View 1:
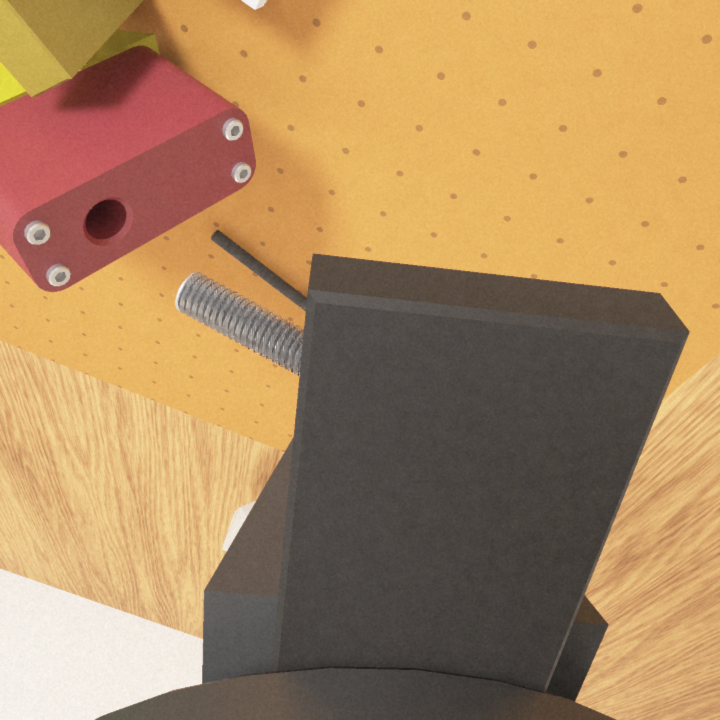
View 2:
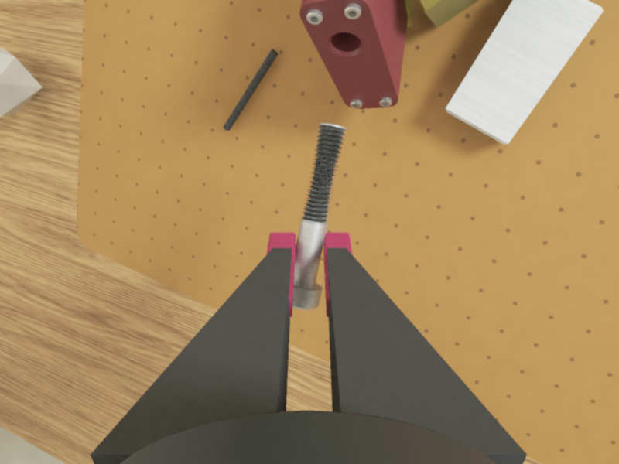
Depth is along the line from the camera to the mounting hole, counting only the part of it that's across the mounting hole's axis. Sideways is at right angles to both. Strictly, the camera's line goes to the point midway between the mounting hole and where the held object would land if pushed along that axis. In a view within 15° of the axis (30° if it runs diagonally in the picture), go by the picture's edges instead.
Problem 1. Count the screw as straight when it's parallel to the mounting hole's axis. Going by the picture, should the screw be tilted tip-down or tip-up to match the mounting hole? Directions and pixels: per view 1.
tip-up
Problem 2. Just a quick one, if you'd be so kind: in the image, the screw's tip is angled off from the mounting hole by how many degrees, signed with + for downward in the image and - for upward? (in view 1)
+13°
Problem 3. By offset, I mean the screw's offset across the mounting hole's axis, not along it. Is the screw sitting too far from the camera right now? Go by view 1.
Yes
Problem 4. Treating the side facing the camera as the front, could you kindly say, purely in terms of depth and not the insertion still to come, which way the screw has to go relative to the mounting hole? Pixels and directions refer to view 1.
Toward the front
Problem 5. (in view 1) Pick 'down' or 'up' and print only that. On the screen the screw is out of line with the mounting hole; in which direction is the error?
up
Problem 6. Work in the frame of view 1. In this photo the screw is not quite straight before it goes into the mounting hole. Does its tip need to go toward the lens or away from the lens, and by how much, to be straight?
Away from the lens, 16°
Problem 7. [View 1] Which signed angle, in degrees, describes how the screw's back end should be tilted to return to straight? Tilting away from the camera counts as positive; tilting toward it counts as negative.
-16°
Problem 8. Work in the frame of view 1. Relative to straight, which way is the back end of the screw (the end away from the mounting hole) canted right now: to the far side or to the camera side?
Far side
